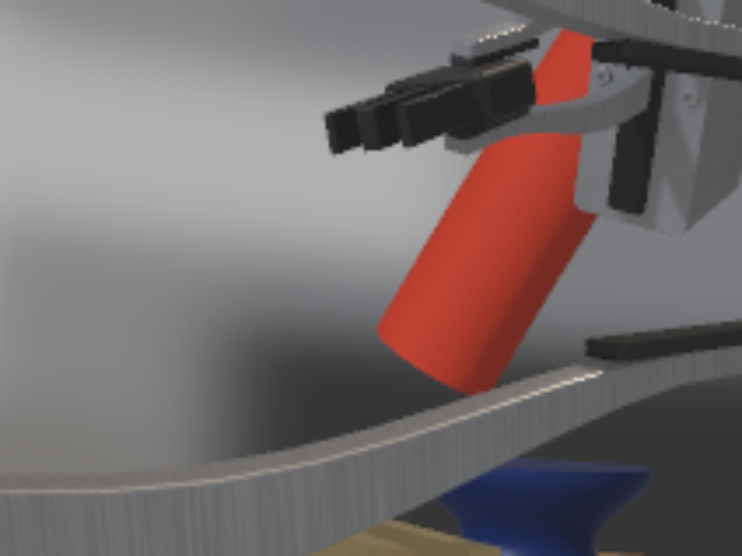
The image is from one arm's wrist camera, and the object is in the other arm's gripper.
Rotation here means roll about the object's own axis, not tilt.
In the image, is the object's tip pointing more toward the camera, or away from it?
toward
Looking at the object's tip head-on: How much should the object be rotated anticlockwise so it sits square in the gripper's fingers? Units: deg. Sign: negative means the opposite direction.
-18
